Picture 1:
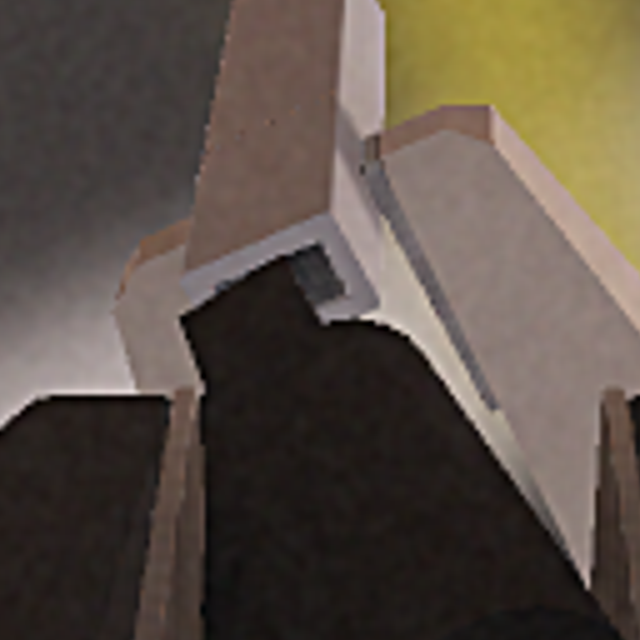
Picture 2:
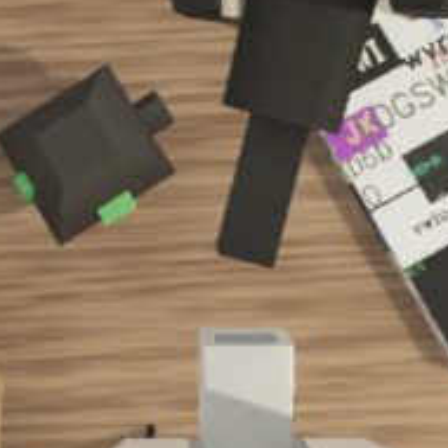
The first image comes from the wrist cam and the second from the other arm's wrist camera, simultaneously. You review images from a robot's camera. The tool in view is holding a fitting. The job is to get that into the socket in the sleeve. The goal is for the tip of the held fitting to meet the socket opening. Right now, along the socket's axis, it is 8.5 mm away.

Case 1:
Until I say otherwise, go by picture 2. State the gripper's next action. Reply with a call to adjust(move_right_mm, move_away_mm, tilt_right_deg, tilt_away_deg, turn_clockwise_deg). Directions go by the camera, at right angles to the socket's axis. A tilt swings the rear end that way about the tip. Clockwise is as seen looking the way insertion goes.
adjust(0.2, -3.7, -14, -1, 2)
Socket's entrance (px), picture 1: (280, 291)
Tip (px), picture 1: (245, 309)
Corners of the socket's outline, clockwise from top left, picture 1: (213, 289), (317, 243), (347, 295), (243, 339)
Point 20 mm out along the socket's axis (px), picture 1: (263, 468)
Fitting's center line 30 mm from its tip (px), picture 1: (355, 552)
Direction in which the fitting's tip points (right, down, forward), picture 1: [-0.23, -0.51, 0.83]
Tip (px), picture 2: (243, 259)
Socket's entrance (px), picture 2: (244, 337)
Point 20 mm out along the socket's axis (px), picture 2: (245, 166)
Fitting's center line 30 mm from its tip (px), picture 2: (306, 18)
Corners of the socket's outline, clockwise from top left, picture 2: (213, 332), (273, 332), (277, 342), (215, 342)
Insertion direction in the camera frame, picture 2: [0.00, 1.00, 0.02]
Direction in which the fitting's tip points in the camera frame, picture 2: [-0.25, 0.97, 0.02]
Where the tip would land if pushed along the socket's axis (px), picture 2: (243, 328)
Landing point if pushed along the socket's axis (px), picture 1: (254, 242)
